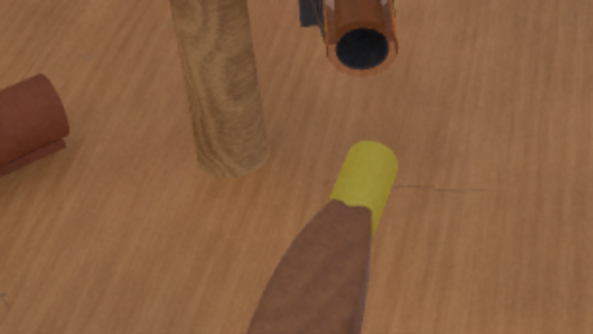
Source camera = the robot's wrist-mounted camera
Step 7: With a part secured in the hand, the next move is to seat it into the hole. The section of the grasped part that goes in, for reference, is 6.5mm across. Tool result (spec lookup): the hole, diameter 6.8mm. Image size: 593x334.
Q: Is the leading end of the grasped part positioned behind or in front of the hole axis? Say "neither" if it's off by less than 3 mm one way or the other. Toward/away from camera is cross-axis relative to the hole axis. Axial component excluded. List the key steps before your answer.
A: Tip at (373, 159), hole at (362, 49)
Gap along the axis ≈ 19.7 mm
Pushed straight in, it lands at (363, 58)
Its miss has a component of 9.7 px away from the viewer
Scale that way ≈ 5.73 px/mm
Offset = 9.7 / 5.73 = 1.7 mm
=> neither

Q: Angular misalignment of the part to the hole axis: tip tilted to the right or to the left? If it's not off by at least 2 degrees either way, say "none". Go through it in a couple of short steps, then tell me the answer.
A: Tip at (373, 159)
20 mm back along its center line: (326, 281)
If it were straight, that would be at (385, 284)
The difference has a component of 58.8 px to the left
At about 8.99 px/mm, that's 58.8 / 8.99 = 6.5 mm
Its tail end leans asin(6.5 / 20) = 19° that way, so its tip points to the right
=> right
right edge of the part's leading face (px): (399, 162)
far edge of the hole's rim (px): (364, 68)
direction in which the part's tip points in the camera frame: [0.32, -0.60, 0.73]
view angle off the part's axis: 47 degrees
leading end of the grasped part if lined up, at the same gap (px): (372, 149)
